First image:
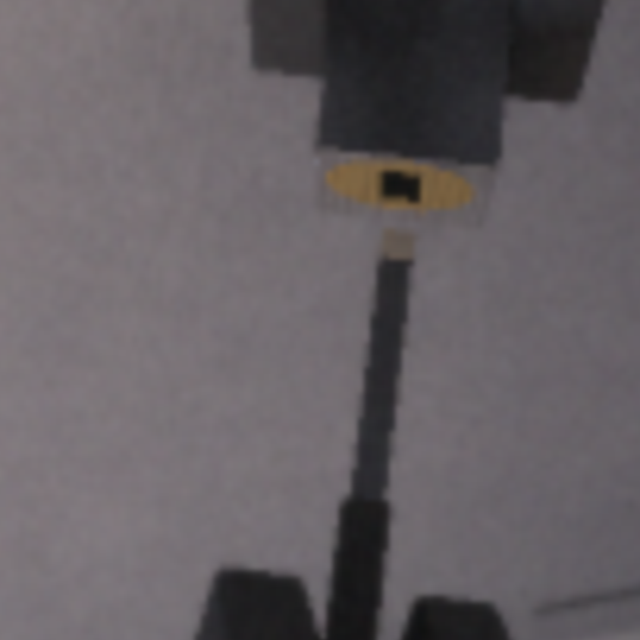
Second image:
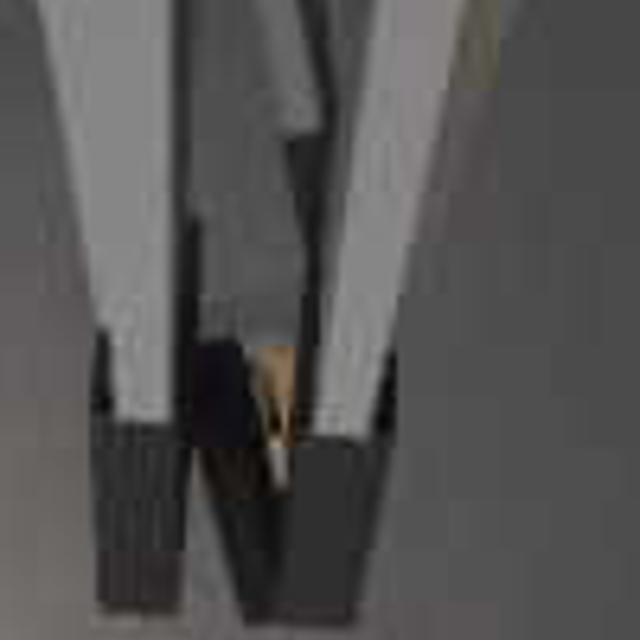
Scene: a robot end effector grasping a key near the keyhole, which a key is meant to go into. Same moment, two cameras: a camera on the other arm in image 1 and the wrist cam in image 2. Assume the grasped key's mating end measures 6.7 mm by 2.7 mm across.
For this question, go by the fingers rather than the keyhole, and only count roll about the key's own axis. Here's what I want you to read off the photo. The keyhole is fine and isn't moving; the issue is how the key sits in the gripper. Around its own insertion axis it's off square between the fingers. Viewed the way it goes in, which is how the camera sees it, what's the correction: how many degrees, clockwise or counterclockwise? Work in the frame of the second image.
18 degrees clockwise

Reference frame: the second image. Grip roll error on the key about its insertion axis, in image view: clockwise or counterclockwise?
counterclockwise

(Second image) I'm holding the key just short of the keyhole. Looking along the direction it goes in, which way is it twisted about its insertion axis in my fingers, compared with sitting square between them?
Counterclockwise

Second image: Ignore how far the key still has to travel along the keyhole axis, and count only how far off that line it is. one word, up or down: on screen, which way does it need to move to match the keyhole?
down
